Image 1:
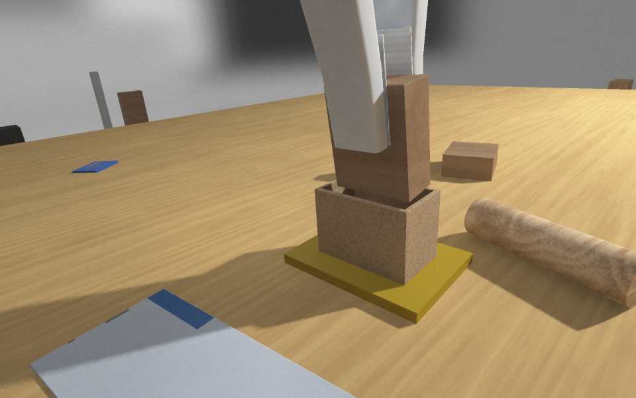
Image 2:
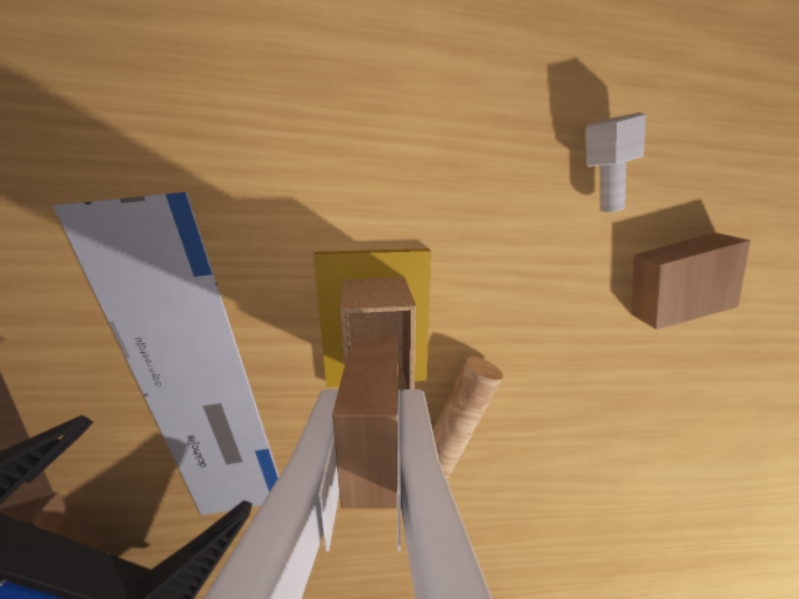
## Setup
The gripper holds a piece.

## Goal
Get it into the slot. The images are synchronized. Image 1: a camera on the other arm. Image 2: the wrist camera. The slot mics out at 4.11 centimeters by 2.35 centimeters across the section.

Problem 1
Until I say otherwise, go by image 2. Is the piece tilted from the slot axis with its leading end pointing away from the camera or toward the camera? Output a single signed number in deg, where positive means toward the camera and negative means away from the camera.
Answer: -1
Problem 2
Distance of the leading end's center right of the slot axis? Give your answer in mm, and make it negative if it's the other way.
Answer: -2
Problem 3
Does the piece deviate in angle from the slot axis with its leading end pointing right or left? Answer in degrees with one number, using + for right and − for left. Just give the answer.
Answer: 7
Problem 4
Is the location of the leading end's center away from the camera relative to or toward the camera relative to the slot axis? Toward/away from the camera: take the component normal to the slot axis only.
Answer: Away
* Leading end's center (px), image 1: (382, 186)
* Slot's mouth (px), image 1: (375, 189)
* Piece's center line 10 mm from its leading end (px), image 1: (380, 163)
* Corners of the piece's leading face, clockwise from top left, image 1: (338, 186), (360, 172), (428, 185), (408, 202)
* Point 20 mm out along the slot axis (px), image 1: (375, 142)
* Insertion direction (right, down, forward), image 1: [0.06, 0.93, 0.36]
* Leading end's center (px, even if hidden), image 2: (376, 373)
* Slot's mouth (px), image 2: (379, 360)
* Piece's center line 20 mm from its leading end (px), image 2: (372, 409)
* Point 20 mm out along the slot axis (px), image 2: (383, 393)
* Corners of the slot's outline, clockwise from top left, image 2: (345, 313), (411, 310), (409, 401), (351, 405)
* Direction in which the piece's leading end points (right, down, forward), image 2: [0.00, -0.38, 0.92]
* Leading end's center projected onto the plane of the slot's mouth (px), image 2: (376, 369)
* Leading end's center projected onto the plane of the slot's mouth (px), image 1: (382, 192)
